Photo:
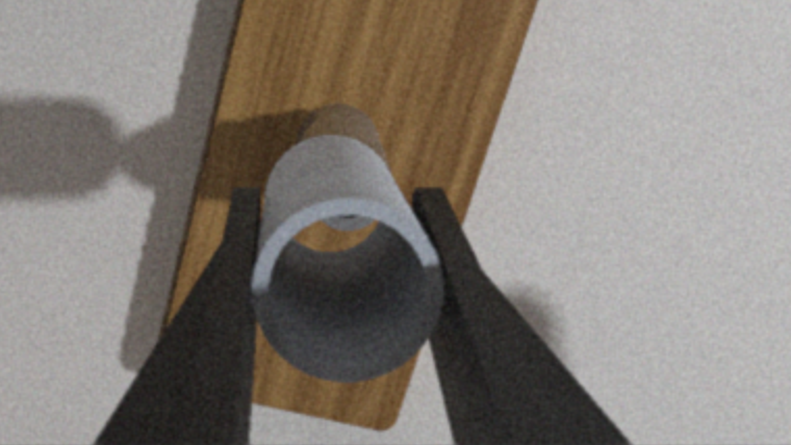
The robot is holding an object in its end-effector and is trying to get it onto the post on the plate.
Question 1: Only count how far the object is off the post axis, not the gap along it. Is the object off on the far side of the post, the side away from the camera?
No

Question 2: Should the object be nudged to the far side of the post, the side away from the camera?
Yes

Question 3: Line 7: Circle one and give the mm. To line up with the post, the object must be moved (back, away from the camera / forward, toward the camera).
Back, away from the camera, 3.7 mm

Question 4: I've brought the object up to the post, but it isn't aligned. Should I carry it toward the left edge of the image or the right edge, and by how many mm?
The right edge, 2.7 mm

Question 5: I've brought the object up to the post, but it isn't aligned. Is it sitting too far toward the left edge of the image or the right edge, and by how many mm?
The left edge, 2.7 mm

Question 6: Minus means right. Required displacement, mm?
-2.7 mm

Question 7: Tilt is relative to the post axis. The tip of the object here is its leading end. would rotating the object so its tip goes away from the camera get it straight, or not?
no

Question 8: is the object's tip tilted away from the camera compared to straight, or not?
yes
